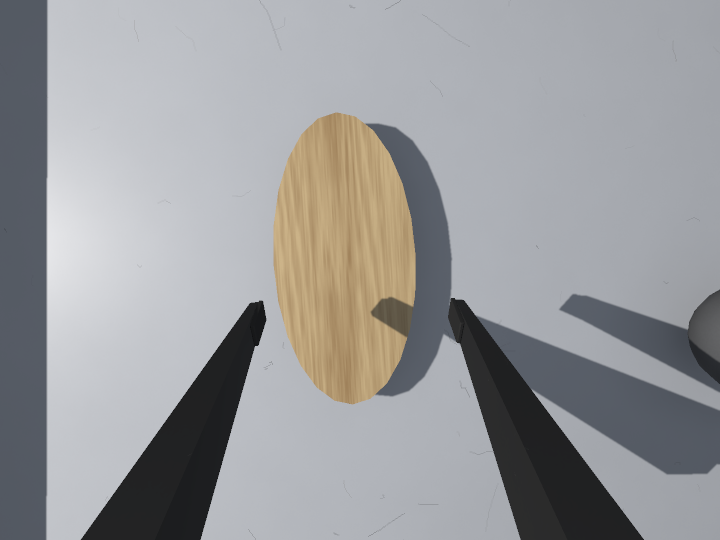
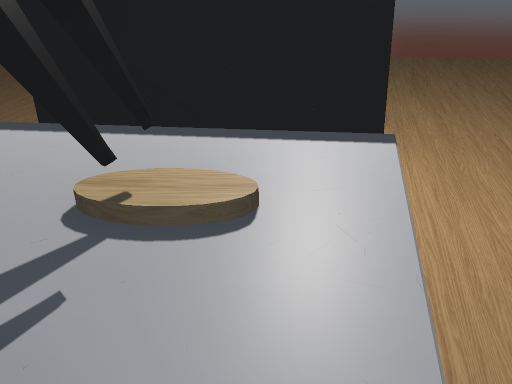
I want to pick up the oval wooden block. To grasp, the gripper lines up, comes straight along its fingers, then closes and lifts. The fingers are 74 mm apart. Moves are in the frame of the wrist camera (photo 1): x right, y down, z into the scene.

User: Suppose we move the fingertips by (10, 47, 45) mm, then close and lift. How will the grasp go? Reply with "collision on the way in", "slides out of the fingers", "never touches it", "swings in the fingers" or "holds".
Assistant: slides out of the fingers
